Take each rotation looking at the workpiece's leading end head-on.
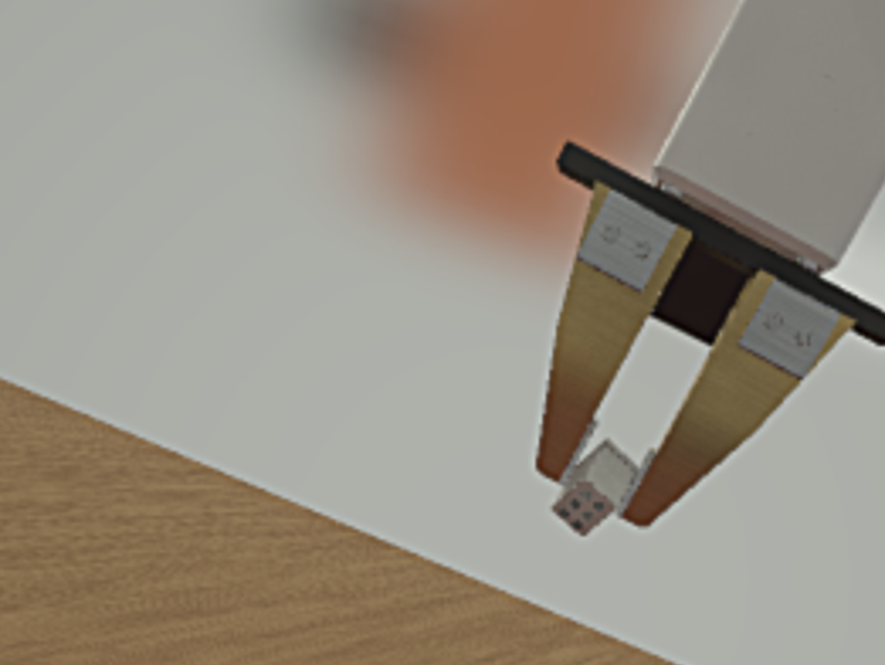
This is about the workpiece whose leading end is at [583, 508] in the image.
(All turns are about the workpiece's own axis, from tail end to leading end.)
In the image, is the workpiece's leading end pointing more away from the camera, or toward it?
toward
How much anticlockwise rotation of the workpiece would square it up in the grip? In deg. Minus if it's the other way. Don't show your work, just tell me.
16
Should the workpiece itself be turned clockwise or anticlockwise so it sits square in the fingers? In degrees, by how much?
anticlockwise, 16°
